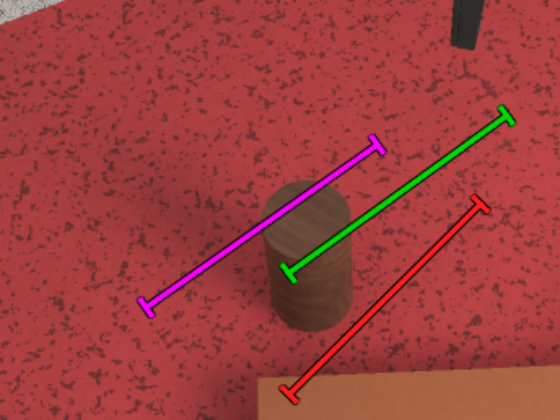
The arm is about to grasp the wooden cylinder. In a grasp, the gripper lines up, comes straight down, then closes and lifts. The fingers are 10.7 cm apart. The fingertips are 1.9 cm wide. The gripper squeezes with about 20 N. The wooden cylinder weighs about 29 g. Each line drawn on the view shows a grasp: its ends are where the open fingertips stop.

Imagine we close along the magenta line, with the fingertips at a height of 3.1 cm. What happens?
A finger catches its edge, and pushes it aside.
